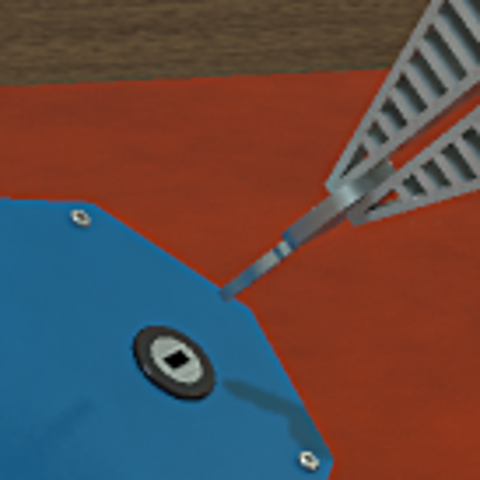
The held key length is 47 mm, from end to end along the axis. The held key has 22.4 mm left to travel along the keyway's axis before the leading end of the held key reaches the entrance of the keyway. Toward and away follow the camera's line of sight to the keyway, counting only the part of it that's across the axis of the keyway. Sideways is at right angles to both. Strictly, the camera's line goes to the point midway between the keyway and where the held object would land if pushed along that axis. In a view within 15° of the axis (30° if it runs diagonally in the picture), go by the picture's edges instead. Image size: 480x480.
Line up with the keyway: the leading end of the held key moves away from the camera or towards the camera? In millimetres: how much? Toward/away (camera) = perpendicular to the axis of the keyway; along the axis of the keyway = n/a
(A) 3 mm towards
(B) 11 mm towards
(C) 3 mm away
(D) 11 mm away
C

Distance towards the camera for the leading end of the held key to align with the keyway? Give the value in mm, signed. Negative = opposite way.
-3

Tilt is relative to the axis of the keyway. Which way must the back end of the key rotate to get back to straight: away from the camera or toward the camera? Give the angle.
Away from the camera, 2.7°

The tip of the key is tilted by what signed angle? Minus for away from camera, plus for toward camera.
-2.7°

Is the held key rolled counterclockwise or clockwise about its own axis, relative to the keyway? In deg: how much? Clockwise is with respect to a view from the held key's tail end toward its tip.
Hard to tell from this view: somewhere between 15.0 degrees clockwise and 32.0 degrees counterclockwise. I'd look again from closer, or from another side.

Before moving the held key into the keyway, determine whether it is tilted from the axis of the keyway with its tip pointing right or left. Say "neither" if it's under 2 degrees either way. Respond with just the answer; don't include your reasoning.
left

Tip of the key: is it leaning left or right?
Left.

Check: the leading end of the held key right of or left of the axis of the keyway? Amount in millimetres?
left, 1 mm
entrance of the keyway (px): (176, 360)
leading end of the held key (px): (223, 296)
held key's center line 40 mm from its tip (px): (353, 196)
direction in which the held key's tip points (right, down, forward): [-0.59, 0.49, 0.64]
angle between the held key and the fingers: 0.0 degrees
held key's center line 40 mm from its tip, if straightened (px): (329, 167)
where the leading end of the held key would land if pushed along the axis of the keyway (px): (167, 364)
